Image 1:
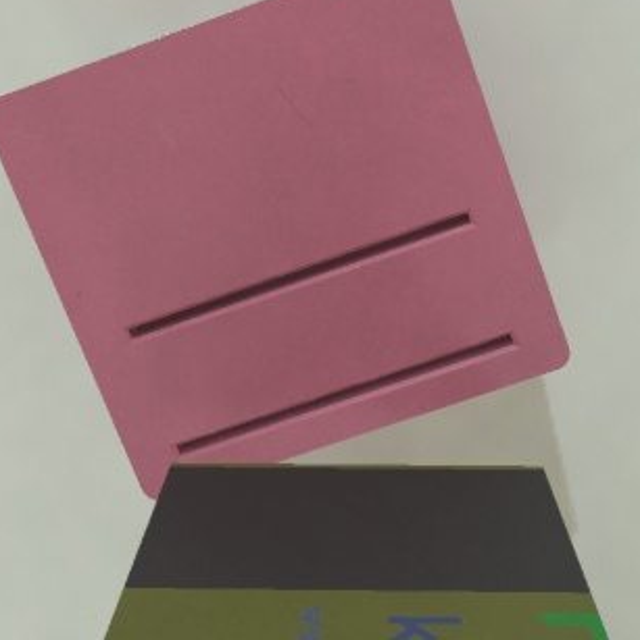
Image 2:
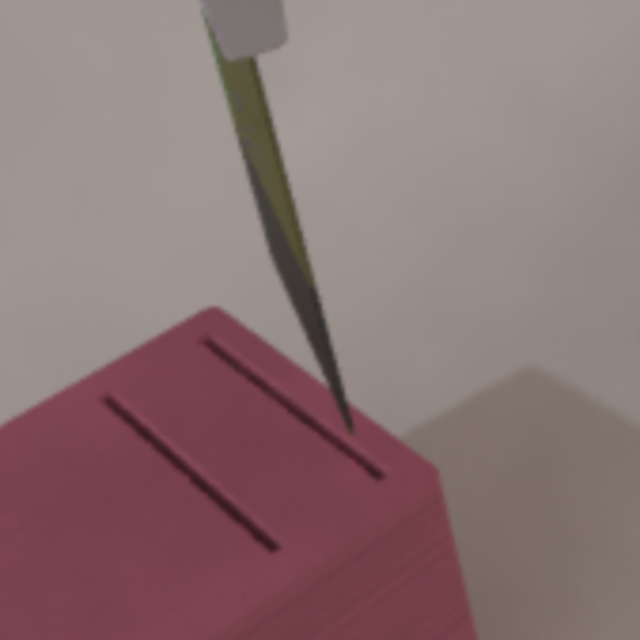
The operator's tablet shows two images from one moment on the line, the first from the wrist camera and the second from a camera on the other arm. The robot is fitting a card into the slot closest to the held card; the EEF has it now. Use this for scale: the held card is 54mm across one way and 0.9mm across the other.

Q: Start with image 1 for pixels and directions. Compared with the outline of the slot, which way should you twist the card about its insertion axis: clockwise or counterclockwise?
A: Twist it counterclockwise.

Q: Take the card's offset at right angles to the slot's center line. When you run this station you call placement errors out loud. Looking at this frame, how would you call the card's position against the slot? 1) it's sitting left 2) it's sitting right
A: 2

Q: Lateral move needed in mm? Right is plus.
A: -2.2 mm

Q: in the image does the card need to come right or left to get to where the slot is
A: left

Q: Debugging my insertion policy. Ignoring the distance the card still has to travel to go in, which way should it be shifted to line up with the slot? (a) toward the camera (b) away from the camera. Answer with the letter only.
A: a

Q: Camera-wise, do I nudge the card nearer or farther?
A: nearer
